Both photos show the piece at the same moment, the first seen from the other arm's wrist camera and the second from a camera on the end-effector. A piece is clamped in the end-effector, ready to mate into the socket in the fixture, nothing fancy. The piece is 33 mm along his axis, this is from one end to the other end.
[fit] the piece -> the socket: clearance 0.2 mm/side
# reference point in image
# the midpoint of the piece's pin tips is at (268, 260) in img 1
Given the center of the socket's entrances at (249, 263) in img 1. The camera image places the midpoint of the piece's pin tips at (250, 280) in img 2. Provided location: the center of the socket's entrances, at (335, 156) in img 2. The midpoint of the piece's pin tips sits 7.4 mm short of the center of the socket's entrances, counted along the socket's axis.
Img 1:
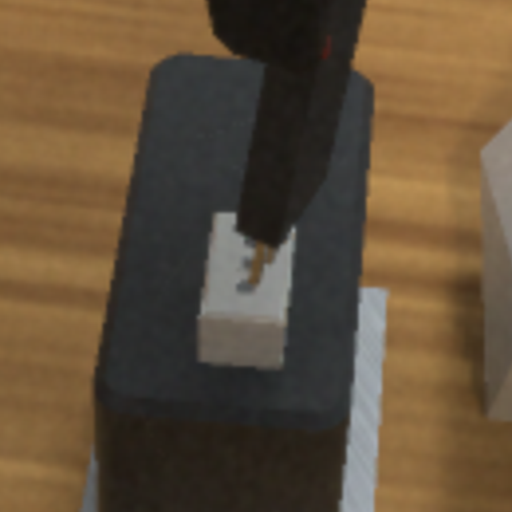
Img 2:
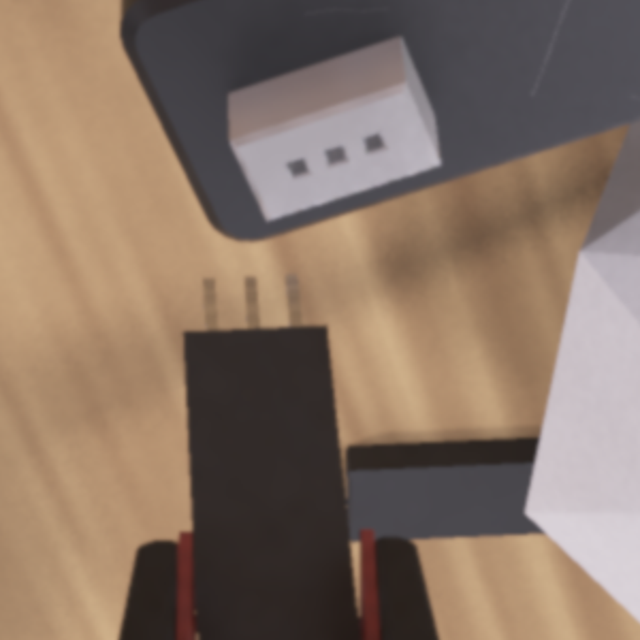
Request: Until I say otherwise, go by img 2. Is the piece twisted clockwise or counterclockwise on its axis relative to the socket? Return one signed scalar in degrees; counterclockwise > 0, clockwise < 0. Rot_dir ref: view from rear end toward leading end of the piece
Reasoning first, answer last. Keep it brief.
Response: Across its leading end, its midline runs from (202, 282) to (297, 278)
Matched to the socket, that would run from (206, 294) to (294, 266)
So it's rolled about 20° clockwise
So: -20

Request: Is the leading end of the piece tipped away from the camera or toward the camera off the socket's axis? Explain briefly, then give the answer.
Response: If it were straight, the piece would be seen about 37° from end-on
It's seen about 43° from end-on
Its rear end leans 43 - 37 = 6° away from the camera, so its leading end points toward the camera
So: toward

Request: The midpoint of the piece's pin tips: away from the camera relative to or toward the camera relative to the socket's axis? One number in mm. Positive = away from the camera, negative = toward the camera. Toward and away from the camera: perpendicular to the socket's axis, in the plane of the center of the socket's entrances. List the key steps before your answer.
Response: Img 2: leading end at (250, 280), socket at (335, 156)
Img 1: leading end at (268, 260), socket at (249, 263)
Let g be the gap along the axis, d the offset away from img 2's camera, and s the offset to the right in img 2
s ≈ -5.7 mm
In img 2 it looks 7.2 mm out along the axis: 0.57 g + 0.82 d + 0.02 s = 7.2
In img 1 it looks 0.3 mm out along the axis: 0.69 g - 0.26 d + 0.67 s = 0.3
Solving: g = 7.4 mm, d = 3.8 mm
So: 3.8

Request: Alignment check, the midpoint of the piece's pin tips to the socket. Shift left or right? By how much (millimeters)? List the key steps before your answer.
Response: Leading end at (250, 280), socket at (335, 156)
Gap along the axis ≈ 7.4 mm
Pushed straight in, it lands at (248, 210)
Its miss has a component of 90.1 px left
Scale that way ≈ 15.77 px/mm
Offset = 90.1 / 15.77 = 5.7 mm
So: right, 5.7 mm

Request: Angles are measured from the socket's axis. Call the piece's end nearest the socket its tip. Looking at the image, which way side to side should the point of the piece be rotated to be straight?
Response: Right

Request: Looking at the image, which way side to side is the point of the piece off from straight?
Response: Left
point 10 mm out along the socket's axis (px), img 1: (253, 173)
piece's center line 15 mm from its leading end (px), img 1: (299, 115)
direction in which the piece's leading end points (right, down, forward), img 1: [-0.14, 0.66, 0.74]
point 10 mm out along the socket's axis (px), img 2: (342, 250)
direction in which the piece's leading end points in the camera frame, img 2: [-0.03, -0.64, 0.77]
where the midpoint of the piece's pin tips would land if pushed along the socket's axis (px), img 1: (265, 326)

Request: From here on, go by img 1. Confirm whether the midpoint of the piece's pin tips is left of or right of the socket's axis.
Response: right

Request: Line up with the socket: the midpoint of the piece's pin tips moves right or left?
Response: left

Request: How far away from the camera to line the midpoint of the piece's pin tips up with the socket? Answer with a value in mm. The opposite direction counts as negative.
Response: 6.7

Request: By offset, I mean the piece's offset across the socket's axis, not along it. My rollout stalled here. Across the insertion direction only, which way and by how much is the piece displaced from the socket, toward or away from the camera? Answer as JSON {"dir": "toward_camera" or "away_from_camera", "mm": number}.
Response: {"dir": "toward_camera", "mm": 6.7}
